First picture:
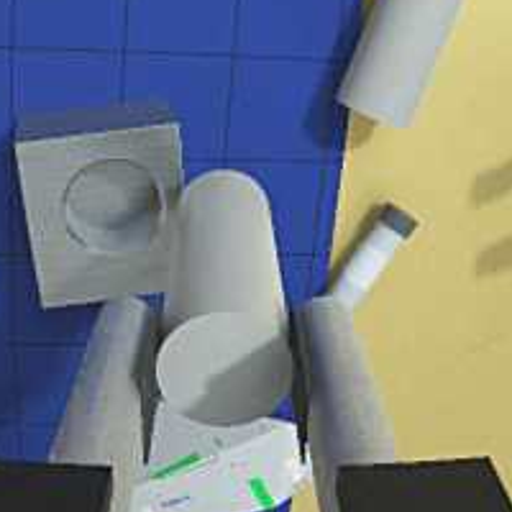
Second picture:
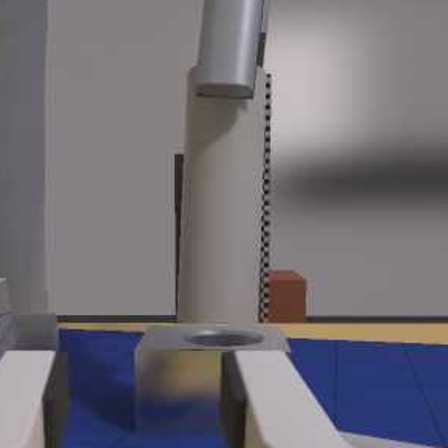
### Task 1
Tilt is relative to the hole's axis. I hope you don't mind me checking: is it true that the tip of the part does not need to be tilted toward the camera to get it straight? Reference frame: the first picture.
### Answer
No
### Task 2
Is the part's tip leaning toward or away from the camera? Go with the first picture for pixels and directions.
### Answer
It's leaning away from the camera.
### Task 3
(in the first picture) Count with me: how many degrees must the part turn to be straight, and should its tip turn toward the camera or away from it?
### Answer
4.2 degrees, toward the camera.
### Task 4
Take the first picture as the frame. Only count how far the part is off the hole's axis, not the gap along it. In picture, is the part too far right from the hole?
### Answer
Yes
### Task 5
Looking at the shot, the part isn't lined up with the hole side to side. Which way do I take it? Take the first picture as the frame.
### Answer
Left
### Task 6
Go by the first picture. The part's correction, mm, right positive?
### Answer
-32.4 mm
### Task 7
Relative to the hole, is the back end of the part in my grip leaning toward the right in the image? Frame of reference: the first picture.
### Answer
No
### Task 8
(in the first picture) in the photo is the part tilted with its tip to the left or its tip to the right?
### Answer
right
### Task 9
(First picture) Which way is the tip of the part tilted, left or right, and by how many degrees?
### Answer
Right, 10.1 degrees
